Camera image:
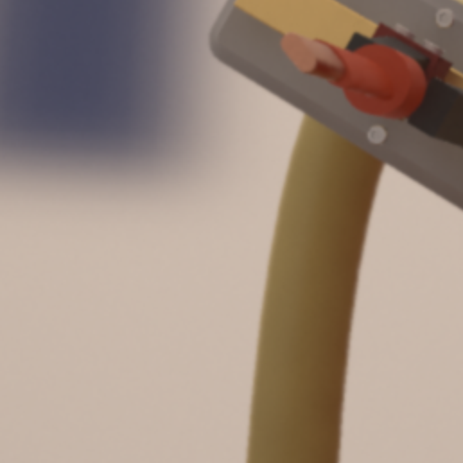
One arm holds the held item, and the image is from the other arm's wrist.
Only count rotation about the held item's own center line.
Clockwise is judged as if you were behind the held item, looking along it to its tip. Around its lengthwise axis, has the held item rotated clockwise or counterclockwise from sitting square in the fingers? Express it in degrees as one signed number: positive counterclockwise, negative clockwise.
19
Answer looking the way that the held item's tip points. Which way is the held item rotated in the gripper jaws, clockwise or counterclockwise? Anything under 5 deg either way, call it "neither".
Counterclockwise
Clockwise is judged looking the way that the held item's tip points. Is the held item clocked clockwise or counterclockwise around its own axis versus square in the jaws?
Counterclockwise
